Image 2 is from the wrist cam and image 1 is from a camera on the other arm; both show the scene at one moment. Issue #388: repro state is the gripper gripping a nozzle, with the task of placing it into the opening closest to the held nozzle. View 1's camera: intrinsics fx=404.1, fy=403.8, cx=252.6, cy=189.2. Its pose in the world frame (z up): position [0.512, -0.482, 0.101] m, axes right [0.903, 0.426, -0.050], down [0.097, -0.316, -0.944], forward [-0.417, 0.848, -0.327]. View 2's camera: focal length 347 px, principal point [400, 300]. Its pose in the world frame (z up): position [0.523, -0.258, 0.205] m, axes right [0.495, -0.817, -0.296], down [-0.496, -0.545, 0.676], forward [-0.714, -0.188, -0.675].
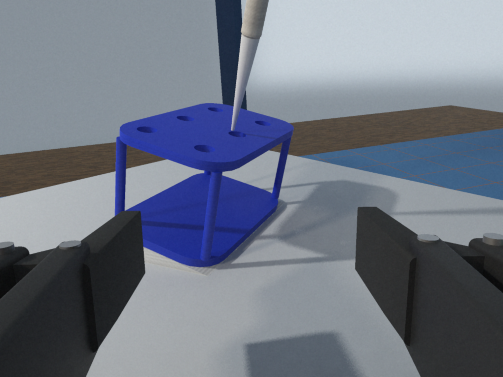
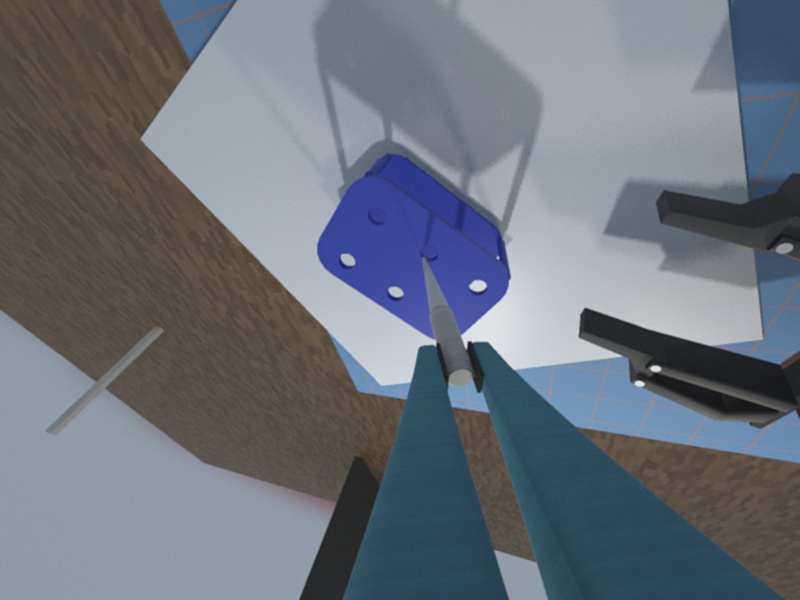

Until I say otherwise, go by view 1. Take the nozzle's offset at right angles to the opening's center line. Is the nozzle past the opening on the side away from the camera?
Yes
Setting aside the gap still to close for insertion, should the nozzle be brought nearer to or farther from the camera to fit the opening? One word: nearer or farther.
nearer
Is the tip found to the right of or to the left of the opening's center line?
Left
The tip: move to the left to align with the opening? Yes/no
No
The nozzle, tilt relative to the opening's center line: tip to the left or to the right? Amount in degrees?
Left, 2.3 degrees
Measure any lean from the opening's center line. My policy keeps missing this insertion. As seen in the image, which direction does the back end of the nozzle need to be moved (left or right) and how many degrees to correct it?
Left, 2.3 degrees
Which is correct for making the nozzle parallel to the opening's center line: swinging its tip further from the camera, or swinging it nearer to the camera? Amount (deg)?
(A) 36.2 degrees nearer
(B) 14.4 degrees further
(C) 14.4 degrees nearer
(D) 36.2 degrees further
C
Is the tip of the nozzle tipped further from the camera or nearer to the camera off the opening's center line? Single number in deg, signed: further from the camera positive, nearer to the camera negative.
14.4
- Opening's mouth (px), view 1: [237, 134]
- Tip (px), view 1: [232, 129]
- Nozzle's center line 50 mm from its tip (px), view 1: [250, 38]
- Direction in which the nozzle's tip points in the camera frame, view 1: [-0.19, 0.76, 0.62]
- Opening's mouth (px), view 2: [429, 253]
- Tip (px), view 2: [423, 258]
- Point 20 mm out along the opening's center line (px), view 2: [424, 271]
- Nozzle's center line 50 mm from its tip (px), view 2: [440, 312]
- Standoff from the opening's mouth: 1 mm
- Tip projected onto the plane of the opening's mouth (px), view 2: [423, 257]
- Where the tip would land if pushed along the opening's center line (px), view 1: [232, 132]
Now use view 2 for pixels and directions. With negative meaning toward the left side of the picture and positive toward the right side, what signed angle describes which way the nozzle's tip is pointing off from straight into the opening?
-14.3°
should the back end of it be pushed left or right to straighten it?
left
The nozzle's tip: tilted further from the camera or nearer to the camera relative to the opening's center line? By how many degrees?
Further, 2.9 degrees
